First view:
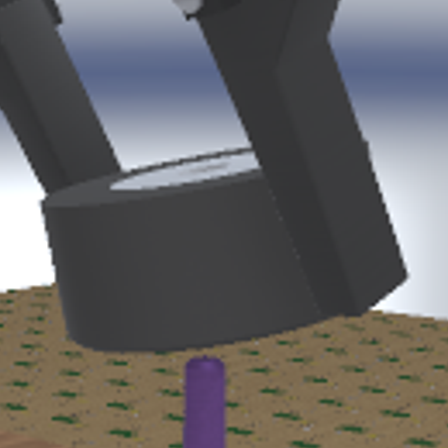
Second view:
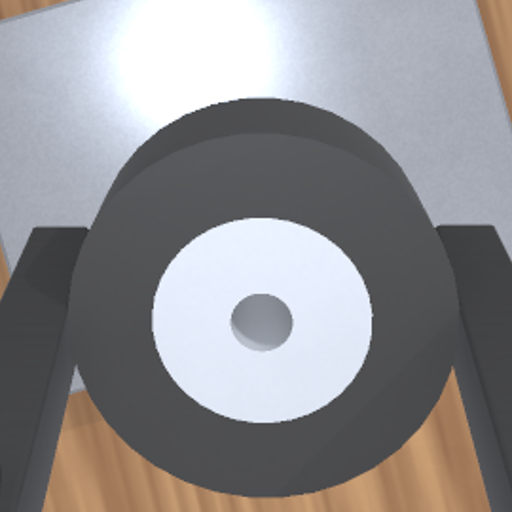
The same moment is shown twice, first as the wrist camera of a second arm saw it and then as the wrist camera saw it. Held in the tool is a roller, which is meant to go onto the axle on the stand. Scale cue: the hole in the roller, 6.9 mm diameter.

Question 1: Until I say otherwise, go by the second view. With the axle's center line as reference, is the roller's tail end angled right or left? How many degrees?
4° left
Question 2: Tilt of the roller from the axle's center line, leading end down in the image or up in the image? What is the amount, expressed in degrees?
10° up
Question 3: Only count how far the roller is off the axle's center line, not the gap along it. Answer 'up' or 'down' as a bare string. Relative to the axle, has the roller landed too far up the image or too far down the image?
up
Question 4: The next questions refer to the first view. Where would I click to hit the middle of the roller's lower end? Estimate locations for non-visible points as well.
[228, 307]
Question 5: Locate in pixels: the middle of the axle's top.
[205, 358]
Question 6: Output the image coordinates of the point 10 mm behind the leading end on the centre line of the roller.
[215, 232]
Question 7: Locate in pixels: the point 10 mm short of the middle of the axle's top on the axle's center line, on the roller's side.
[205, 282]
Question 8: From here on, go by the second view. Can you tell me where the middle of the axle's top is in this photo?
[256, 276]
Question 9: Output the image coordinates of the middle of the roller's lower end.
[260, 259]
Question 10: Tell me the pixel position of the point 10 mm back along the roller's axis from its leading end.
[261, 291]
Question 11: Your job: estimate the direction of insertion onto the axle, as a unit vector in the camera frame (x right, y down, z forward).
[-0.01, -0.02, 1.00]
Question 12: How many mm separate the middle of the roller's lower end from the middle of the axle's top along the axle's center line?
6 mm
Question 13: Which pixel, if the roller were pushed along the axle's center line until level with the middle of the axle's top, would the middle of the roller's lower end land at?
[257, 249]
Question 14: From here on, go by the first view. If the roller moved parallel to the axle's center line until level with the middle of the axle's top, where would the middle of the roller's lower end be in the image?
[228, 355]
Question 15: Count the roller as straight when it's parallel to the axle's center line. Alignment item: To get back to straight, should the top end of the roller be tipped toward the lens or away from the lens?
The top end should be tipped 3° away from the lens.
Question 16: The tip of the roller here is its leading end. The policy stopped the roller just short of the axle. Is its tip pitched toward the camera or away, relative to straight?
Its tip is pitched away from the camera.
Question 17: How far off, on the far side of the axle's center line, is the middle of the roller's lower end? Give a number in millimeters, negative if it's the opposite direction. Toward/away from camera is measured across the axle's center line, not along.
2
